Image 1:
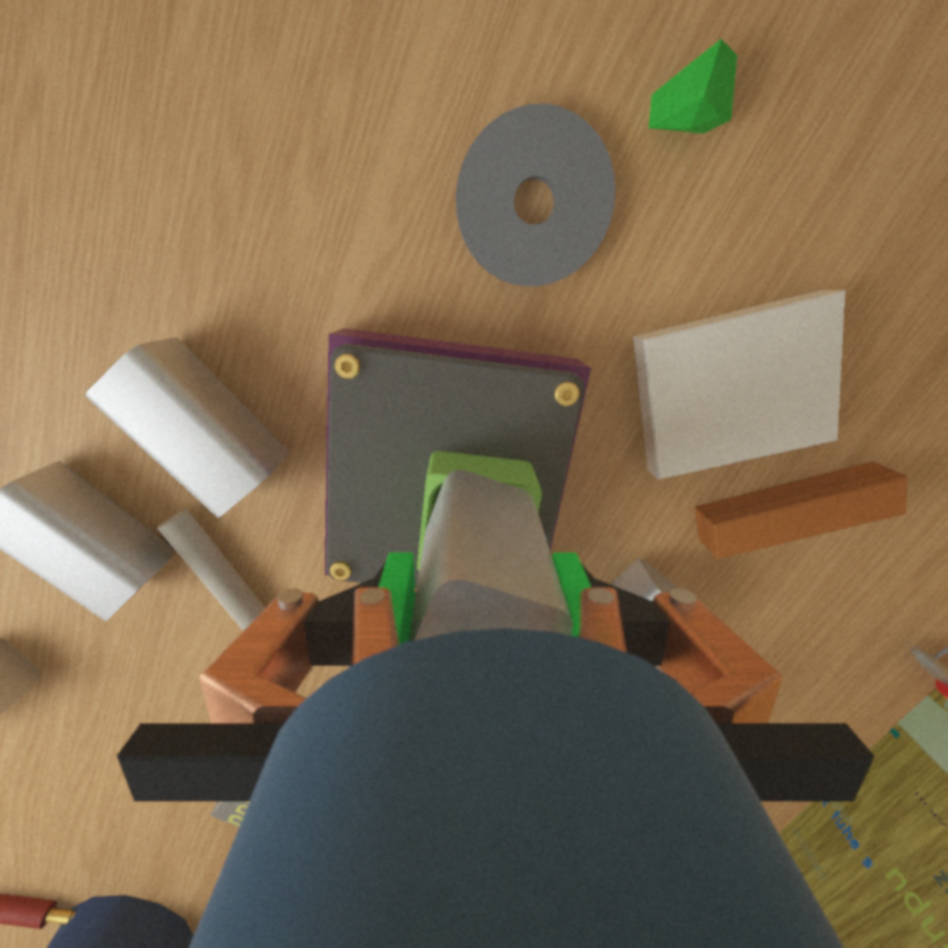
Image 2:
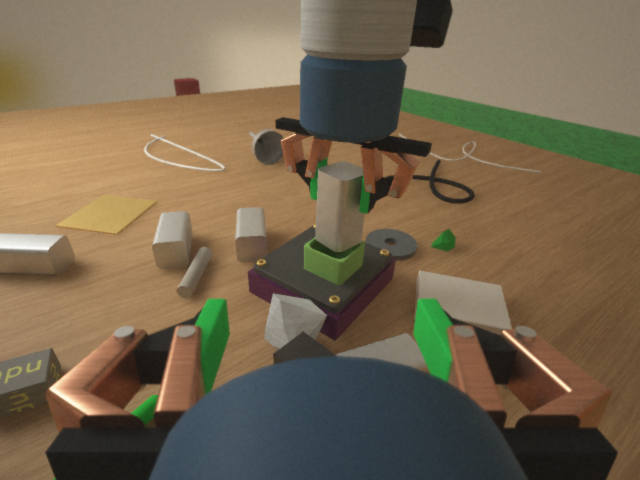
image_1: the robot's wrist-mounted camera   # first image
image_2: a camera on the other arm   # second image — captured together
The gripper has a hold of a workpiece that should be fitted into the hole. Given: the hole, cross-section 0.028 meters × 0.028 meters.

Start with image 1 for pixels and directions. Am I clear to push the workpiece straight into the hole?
Not yet. Turn the workpiece 12.4° counterclockwise, as seen from its back end. Move the workpiece 4.4 mm away from the camera. Then guide it straight in.
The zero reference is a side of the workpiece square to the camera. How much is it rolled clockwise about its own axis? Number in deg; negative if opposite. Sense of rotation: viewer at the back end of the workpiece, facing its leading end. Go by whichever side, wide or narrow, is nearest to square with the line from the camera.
23.3
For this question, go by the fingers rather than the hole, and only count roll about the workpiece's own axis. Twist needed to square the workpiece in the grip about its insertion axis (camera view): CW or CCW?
CCW
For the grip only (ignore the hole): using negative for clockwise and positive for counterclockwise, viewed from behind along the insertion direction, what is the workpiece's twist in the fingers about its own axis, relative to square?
-19.6°
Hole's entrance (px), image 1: (477, 531)
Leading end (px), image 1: (478, 520)
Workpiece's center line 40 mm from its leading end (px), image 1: (483, 609)
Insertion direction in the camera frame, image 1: [0.00, -0.38, 0.93]
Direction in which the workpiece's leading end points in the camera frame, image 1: [0.00, -0.38, 0.93]
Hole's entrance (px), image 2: (334, 244)
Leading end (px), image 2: (338, 239)
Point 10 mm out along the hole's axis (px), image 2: (335, 231)
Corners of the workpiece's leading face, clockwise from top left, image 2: (312, 237), (338, 226), (364, 241), (337, 253)
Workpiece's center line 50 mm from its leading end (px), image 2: (343, 173)
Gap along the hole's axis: 1.6 mm
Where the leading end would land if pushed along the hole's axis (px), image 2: (338, 241)
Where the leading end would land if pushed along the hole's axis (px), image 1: (478, 517)
